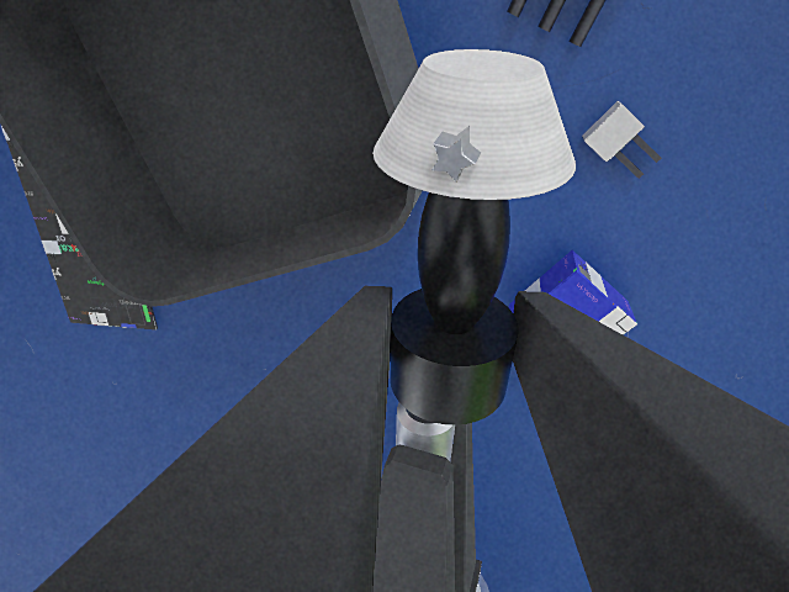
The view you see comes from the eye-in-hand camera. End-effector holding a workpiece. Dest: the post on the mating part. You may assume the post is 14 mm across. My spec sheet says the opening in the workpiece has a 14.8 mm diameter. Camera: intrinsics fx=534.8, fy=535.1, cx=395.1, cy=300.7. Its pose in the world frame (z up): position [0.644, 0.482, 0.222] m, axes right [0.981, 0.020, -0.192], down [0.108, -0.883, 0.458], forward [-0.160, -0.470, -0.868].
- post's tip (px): [427, 406]
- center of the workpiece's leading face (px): [447, 380]
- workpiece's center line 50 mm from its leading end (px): [471, 166]
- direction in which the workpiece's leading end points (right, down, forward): [-0.02, 0.79, 0.61]
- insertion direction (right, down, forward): [-0.02, 0.79, 0.62]
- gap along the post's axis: 8.7 mm
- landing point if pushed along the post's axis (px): [444, 406]
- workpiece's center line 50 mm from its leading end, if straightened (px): [471, 167]
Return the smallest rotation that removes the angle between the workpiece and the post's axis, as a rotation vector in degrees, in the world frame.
[1, 0, 0]
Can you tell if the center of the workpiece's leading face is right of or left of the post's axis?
right
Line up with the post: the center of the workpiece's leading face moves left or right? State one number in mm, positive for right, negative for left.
-4.1
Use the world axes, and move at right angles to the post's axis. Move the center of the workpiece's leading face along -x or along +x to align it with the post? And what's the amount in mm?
-x, 4.0 mm
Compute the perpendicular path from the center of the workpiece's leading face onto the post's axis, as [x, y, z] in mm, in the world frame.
[-4.0, 0.0, 0.8]
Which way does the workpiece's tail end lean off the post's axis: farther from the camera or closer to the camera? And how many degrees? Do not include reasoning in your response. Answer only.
farther, 1°
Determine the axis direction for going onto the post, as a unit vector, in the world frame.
[-0.03, -0.98, -0.17]
